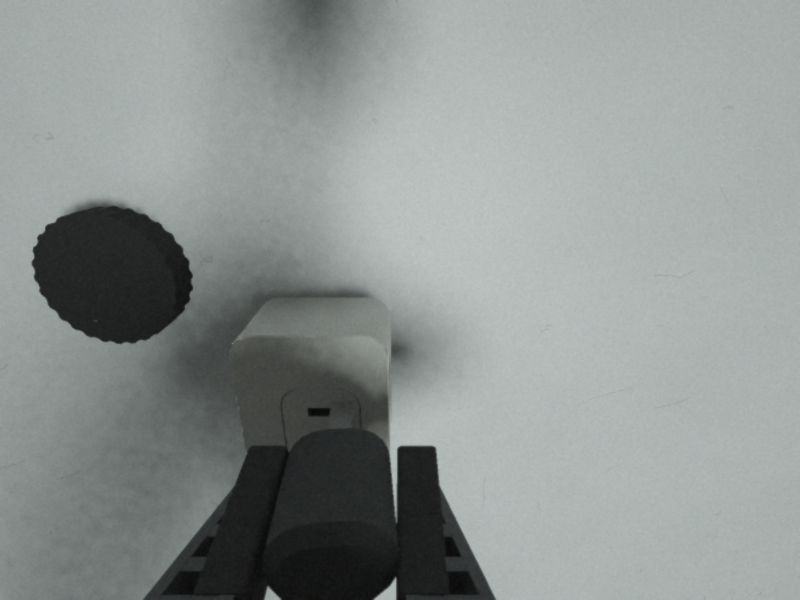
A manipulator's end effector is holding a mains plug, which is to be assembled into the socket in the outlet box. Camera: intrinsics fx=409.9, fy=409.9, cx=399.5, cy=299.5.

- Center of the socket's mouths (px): (322, 429)
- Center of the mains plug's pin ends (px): (343, 421)
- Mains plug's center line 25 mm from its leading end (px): (338, 481)
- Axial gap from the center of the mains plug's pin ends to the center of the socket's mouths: 1 mm
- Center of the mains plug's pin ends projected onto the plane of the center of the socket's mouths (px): (343, 419)
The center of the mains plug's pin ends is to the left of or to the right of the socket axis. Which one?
Right
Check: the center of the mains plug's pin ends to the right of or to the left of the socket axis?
Right
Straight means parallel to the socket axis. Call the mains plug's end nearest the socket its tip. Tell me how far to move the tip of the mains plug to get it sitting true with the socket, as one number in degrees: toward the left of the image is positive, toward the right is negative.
-4°
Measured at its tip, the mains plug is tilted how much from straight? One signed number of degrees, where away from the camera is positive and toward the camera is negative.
+4°
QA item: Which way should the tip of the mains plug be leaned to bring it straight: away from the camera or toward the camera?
The tip should be leaned 4° toward the camera.
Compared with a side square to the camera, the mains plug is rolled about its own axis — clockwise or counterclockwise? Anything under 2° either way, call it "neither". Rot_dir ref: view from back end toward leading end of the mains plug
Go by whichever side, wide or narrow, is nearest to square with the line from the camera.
Counterclockwise
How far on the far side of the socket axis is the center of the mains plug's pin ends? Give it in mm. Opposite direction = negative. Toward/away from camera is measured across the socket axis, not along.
-5
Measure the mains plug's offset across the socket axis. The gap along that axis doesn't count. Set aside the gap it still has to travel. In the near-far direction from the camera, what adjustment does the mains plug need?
Move it farther from the camera.
